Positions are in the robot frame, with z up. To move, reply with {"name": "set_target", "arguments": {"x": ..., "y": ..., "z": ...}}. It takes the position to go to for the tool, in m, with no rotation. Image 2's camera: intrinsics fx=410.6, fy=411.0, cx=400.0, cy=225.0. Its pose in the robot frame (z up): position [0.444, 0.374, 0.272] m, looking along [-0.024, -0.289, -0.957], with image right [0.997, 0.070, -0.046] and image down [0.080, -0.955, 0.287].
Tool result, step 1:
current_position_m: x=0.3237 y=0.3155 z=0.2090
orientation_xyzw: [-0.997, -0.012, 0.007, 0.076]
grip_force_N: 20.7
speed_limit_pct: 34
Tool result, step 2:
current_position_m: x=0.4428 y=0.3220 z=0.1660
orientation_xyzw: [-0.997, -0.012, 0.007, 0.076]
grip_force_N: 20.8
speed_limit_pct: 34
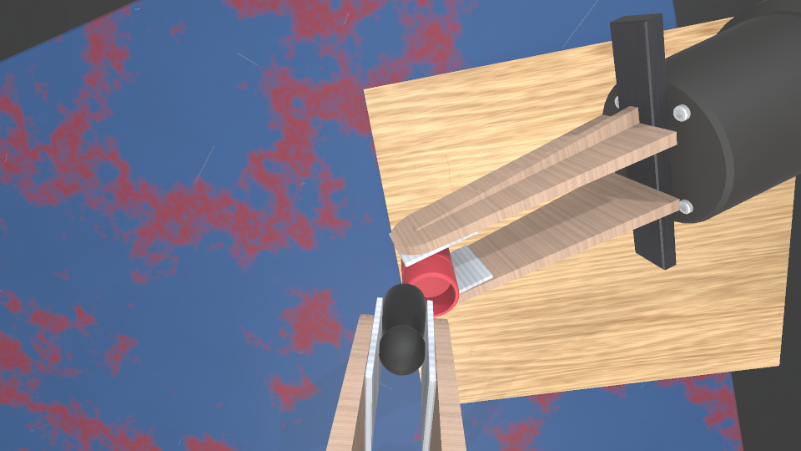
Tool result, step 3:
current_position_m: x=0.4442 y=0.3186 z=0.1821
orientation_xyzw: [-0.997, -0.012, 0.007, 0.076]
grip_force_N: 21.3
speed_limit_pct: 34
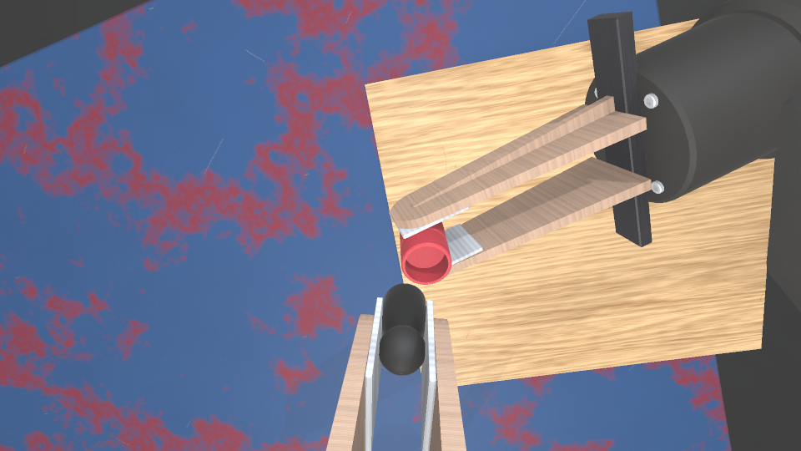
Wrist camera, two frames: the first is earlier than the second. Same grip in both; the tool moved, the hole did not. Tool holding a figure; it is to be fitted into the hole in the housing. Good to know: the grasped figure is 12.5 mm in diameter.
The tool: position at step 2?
x=0.4428 y=0.3220 z=0.1660
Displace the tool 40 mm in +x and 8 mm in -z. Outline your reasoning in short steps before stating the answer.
Now at x=0.4442 y=0.3186 z=0.1821
Move by x=0.0400 y=0.0000 z=-0.0080
x: 0.4442 + 0.0400 = 0.4842
y: 0.3186 + 0.0000 = 0.3186
z: 0.1821 - 0.0080 = 0.1741
Answer: {"name": "set_target", "arguments": {"x": 0.4842, "y": 0.3186, "z": 0.1741}}
